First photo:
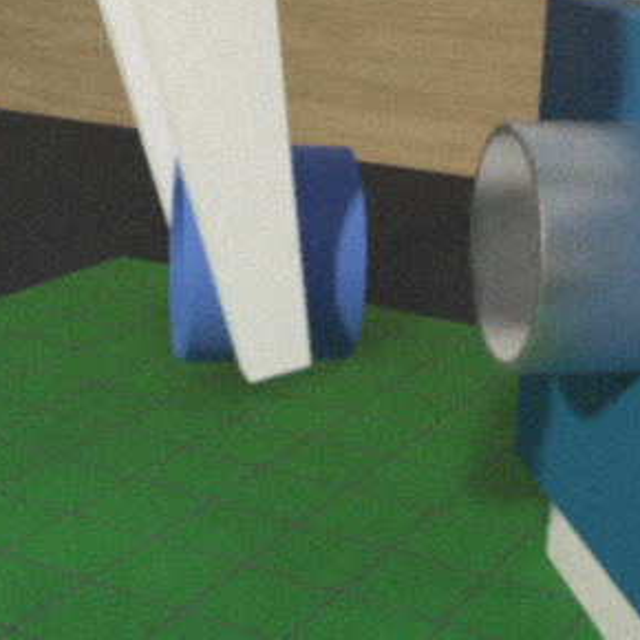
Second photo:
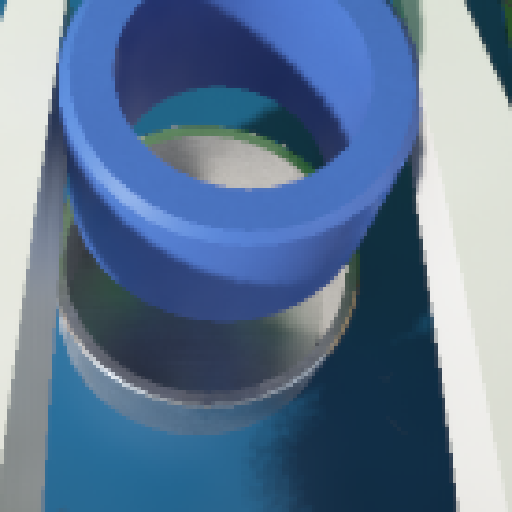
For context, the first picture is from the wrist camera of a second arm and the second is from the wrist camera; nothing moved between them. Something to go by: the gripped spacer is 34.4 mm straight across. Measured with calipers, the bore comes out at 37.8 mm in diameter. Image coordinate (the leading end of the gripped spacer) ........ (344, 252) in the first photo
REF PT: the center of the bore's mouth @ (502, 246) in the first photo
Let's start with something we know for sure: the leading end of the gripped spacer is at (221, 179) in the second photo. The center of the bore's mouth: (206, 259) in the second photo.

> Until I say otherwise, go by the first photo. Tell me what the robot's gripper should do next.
It's lined up and straight, so guide it straight in.
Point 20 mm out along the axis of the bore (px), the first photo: (384, 246)
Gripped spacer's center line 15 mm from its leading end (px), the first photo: (251, 252)
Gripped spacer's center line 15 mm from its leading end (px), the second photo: (233, 123)
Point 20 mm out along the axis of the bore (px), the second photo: (217, 207)
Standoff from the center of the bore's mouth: 26.6 mm
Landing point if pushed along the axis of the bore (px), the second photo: (206, 252)
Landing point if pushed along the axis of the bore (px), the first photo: (502, 251)
